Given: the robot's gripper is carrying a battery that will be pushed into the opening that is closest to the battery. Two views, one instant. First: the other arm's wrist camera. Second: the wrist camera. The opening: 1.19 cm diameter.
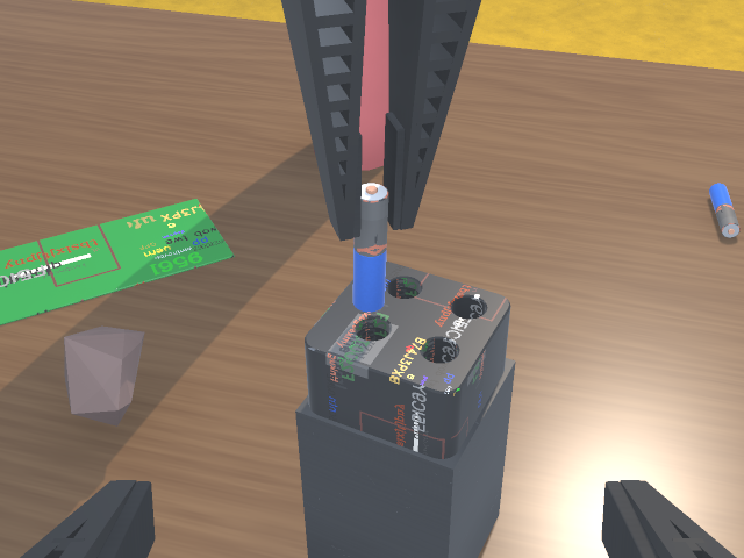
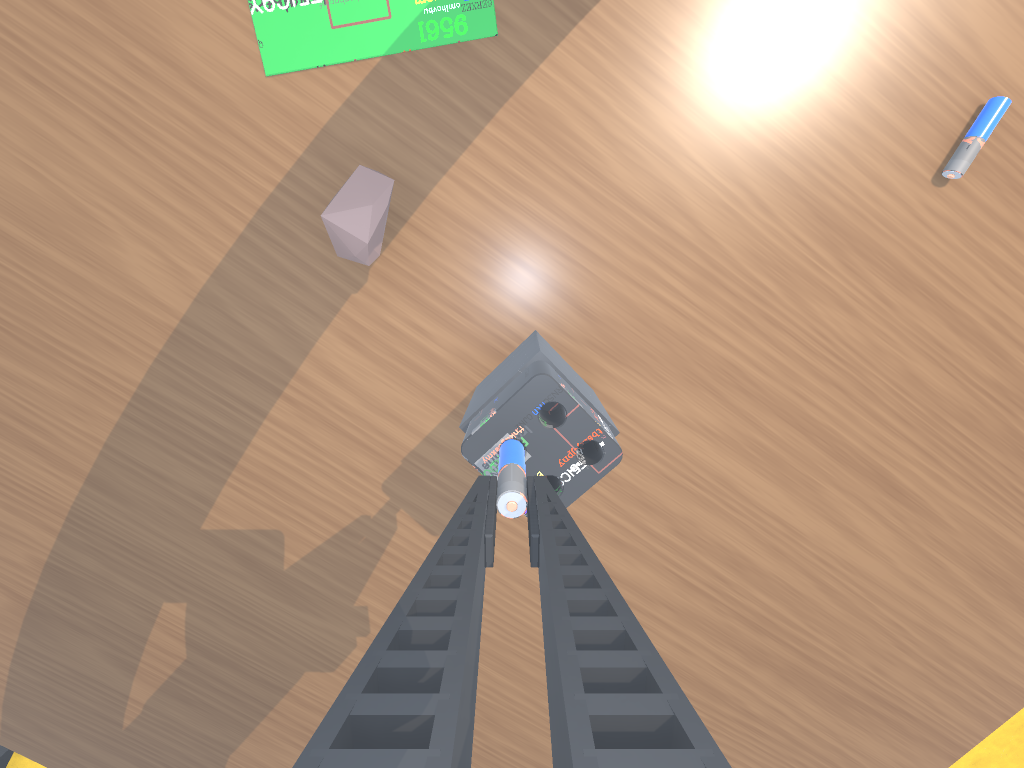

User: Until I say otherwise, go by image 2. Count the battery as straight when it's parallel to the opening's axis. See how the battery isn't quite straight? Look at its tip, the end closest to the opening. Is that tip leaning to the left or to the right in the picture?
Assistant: Left

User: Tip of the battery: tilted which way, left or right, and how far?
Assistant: 1.6° to the left

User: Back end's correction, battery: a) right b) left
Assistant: b

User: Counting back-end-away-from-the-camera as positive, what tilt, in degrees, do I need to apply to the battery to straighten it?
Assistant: -1.6 degrees

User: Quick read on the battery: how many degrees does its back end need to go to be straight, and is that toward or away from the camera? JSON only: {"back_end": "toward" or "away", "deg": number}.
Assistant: {"back_end": "toward", "deg": 1.6}

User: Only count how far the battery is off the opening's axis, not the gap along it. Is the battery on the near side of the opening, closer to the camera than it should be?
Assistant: Yes

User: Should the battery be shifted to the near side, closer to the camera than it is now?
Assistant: No

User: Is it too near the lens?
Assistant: Yes
